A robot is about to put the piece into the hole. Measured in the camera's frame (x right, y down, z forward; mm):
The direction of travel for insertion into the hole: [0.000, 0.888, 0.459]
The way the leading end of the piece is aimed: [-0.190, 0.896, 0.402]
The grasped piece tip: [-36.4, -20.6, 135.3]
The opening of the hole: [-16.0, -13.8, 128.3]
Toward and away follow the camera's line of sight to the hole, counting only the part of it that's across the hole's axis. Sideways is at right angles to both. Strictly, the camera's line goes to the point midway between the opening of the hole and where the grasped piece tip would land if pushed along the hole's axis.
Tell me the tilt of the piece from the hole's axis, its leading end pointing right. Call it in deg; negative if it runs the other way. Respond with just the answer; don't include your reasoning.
-11
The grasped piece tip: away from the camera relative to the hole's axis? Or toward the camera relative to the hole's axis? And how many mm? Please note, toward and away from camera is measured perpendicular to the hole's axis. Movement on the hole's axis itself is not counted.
13.3 mm away
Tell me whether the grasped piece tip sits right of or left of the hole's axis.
left
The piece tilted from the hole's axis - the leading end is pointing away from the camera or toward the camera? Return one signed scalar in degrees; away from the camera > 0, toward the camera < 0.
-1
